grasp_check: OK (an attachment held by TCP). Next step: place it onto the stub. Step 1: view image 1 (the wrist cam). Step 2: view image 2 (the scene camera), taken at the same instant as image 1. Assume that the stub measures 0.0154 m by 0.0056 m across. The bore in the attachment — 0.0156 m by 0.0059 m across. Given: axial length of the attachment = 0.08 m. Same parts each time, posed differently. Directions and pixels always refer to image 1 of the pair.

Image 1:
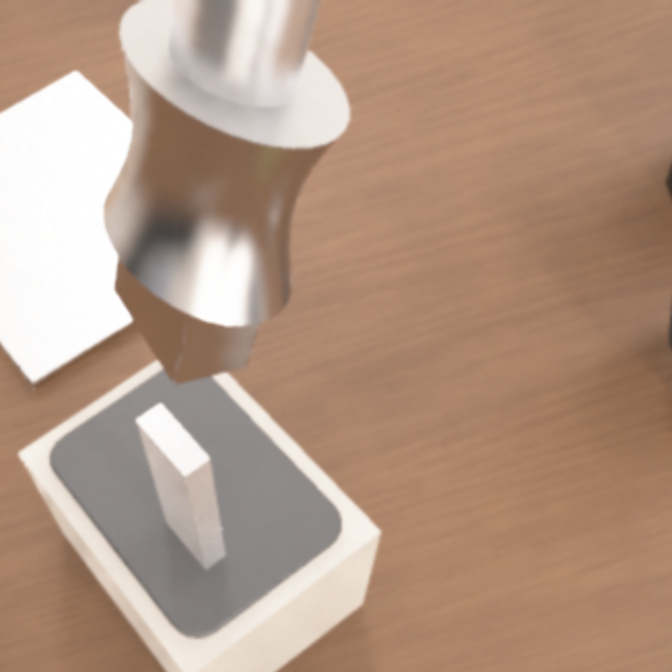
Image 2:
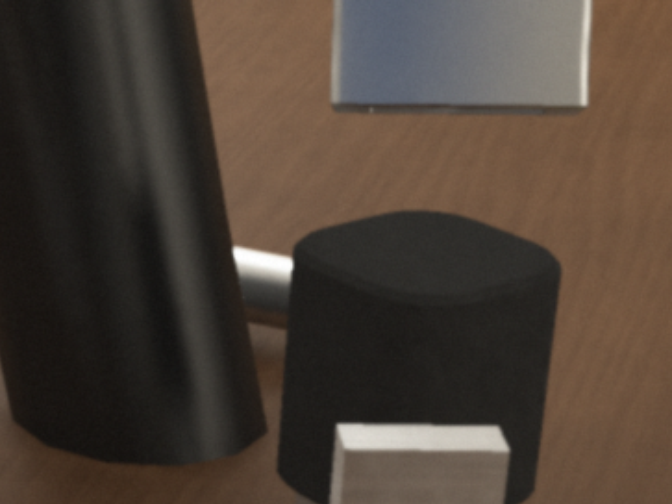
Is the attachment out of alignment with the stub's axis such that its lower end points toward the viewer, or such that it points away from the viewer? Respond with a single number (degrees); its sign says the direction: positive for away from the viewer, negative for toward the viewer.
-9
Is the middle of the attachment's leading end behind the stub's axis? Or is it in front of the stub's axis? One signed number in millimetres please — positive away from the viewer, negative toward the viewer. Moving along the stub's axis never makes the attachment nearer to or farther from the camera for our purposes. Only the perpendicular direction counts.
1
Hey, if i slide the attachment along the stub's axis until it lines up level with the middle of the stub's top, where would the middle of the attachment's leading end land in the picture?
(196, 428)
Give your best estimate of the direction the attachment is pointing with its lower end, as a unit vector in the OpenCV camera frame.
[-0.16, 0.61, 0.78]
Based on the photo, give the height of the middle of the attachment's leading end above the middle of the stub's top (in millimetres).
30 mm

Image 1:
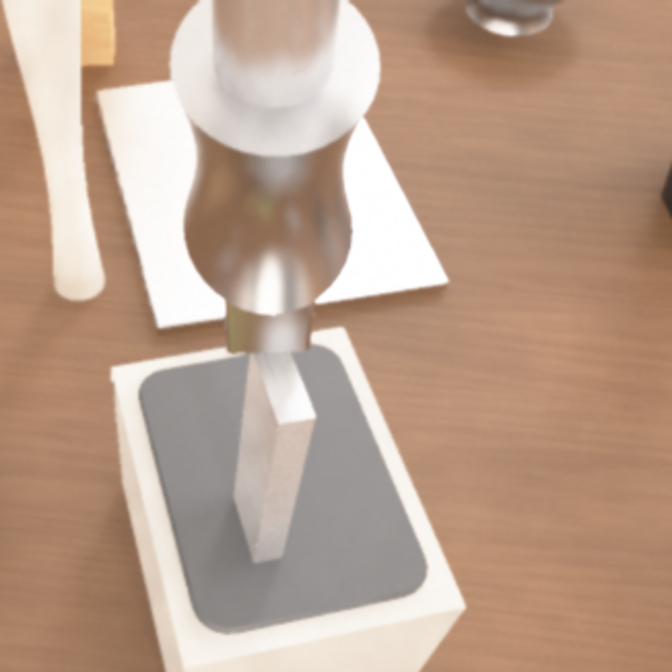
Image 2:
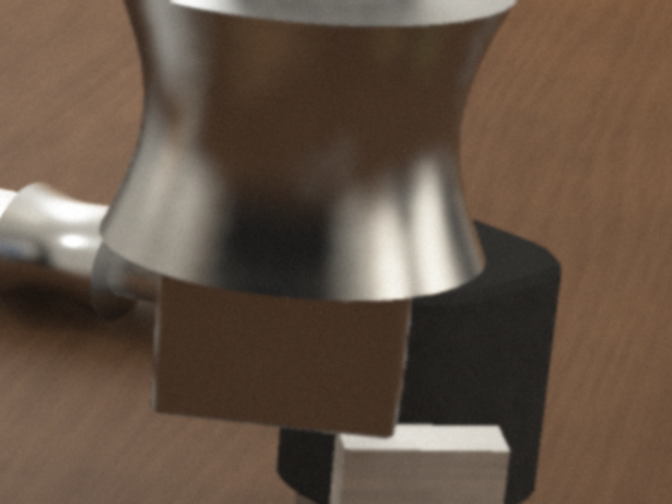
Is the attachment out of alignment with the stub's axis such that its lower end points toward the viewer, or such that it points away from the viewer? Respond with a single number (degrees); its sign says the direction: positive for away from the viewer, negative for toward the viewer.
1
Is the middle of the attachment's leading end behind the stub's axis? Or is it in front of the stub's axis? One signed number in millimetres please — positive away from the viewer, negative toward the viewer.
13
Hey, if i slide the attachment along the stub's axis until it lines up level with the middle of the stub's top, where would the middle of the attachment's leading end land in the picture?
(262, 314)
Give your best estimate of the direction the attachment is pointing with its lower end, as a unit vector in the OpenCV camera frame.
[0.07, 0.50, 0.86]
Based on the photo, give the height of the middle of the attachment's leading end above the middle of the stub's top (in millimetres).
4 mm

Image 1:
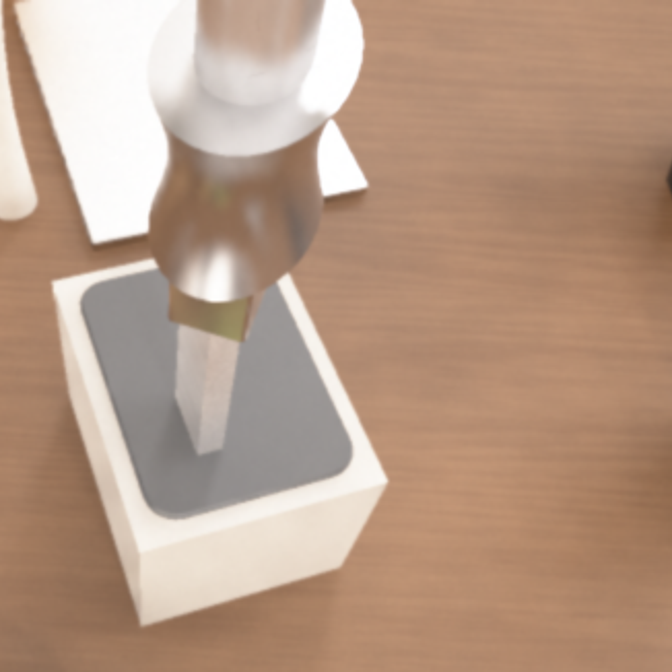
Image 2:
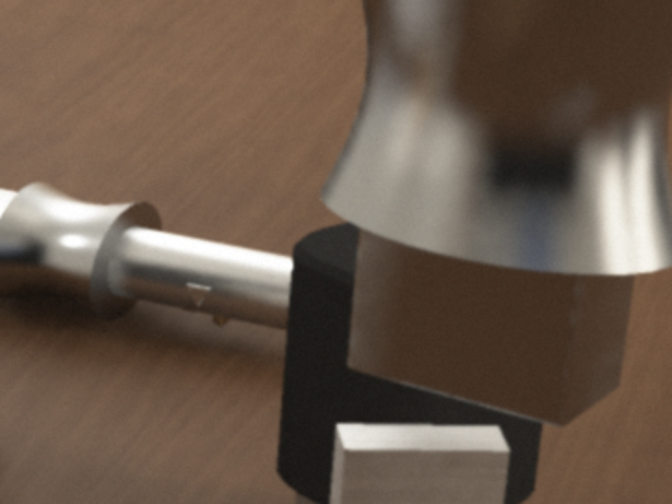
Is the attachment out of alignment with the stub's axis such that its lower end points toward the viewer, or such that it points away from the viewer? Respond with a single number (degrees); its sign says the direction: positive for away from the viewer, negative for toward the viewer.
0
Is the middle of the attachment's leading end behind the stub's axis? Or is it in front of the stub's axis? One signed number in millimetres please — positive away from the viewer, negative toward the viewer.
-5
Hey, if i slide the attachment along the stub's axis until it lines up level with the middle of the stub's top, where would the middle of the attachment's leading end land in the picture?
(224, 303)
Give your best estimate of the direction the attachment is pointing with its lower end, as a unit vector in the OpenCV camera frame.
[-0.03, 0.44, 0.90]
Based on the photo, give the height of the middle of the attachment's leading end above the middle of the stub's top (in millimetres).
6 mm

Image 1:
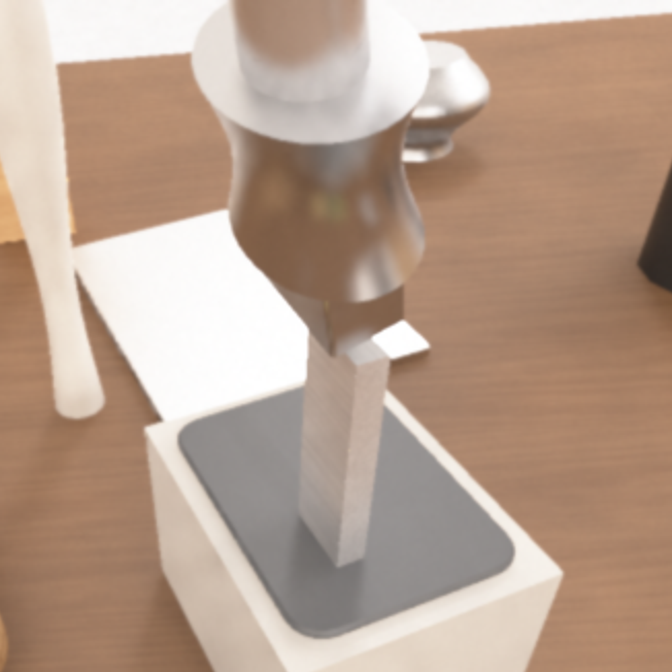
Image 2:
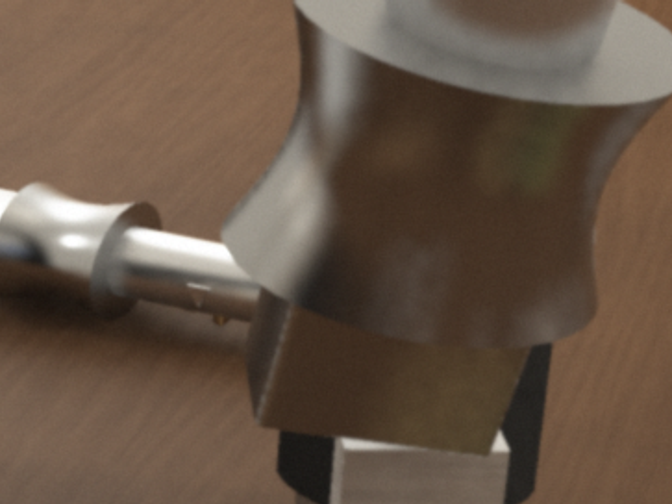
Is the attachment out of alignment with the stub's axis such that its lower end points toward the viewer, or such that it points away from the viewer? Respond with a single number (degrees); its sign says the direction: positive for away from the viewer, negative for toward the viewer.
15
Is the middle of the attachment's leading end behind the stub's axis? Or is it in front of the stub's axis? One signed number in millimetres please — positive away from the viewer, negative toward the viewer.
5
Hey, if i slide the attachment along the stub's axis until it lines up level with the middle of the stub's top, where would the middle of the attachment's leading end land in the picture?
(329, 315)
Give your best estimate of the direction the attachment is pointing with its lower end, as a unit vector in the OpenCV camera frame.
[0.23, 0.50, 0.83]
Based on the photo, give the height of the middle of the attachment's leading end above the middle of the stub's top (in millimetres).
4 mm

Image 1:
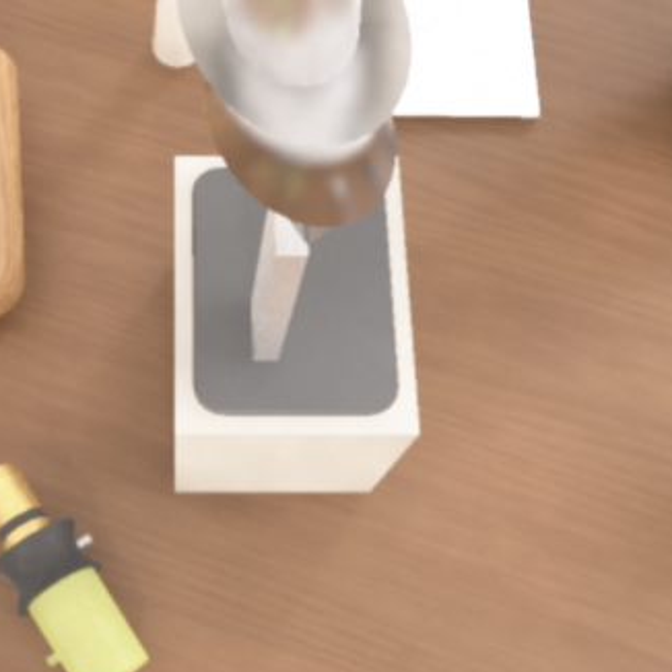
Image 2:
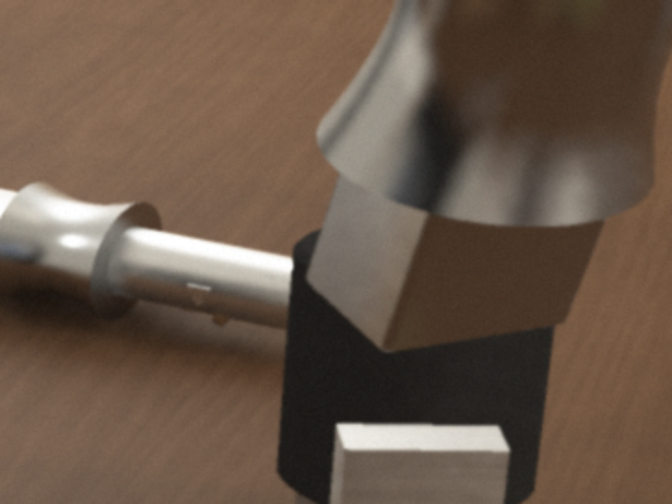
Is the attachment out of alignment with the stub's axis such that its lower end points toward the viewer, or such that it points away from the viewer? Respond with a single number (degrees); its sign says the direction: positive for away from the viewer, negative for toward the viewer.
13
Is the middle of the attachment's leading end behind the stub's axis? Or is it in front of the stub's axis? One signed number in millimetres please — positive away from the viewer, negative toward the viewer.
0
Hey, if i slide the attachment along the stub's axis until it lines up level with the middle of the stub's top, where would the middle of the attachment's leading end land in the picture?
(290, 216)
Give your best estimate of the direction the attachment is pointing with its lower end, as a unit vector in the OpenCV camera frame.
[0.18, 0.07, 0.98]
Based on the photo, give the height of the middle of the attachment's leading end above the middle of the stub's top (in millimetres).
13 mm
